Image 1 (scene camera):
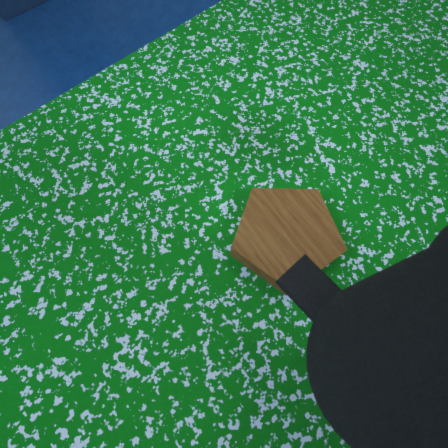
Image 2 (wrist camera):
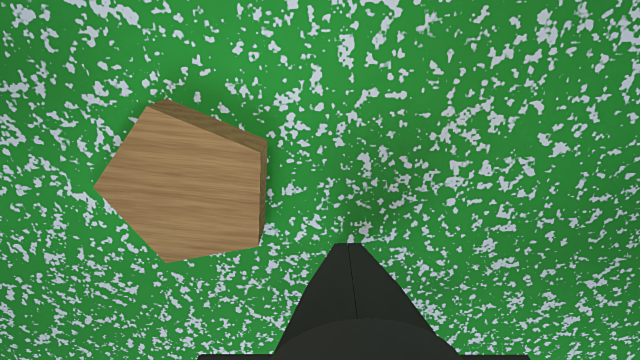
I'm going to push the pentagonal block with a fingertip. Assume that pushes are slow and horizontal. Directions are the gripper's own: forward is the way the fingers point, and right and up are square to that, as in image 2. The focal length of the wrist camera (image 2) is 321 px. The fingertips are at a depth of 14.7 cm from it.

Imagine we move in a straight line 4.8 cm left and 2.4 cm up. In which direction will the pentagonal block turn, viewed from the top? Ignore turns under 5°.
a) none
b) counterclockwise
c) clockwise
a
